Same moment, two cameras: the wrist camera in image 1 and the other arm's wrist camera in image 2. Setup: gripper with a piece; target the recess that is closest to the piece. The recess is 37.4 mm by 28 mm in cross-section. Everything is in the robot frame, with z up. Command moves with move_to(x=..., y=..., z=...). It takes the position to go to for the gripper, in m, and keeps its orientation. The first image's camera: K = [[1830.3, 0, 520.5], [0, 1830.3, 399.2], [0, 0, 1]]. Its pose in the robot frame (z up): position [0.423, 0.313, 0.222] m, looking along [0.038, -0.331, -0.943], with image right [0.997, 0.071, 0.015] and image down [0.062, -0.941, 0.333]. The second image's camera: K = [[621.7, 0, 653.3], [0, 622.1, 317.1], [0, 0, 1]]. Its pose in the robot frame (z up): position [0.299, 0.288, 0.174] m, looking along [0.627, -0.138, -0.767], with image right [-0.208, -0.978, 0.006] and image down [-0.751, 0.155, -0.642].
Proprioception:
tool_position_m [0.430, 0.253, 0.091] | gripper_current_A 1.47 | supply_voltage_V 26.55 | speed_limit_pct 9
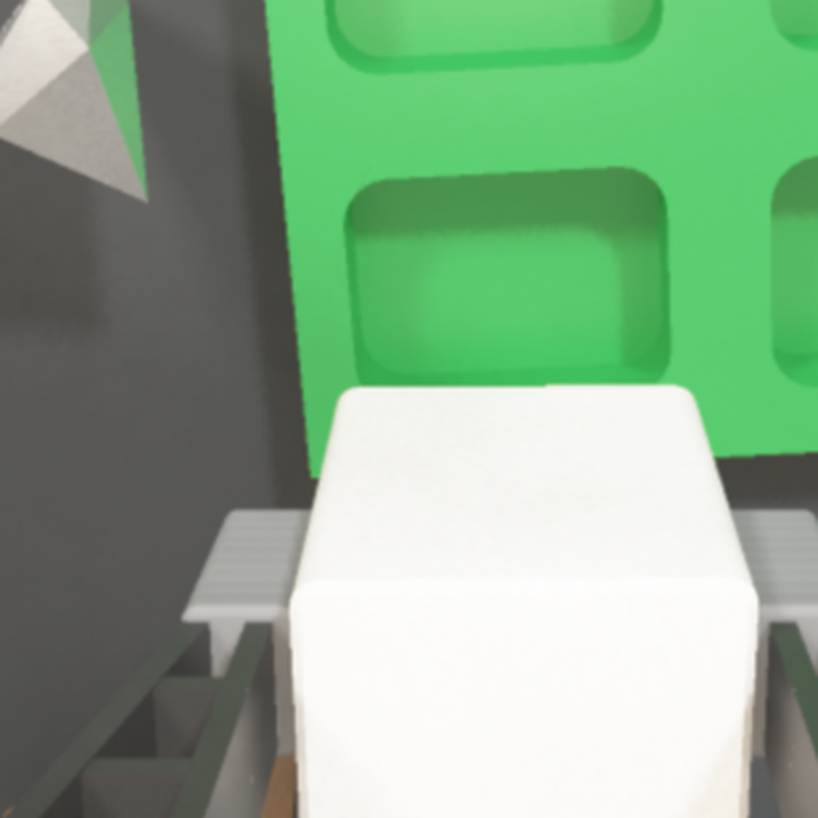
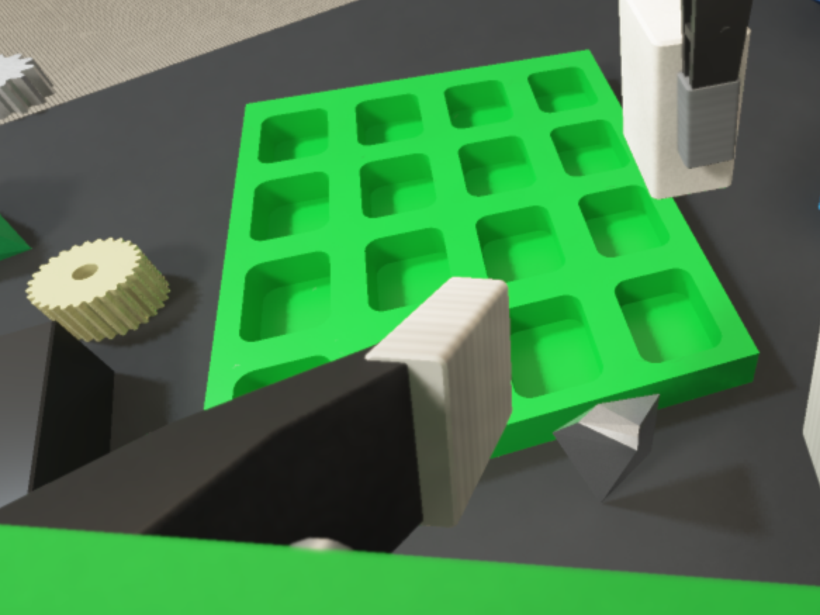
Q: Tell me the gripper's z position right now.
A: 0.091

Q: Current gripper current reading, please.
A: 1.47 A
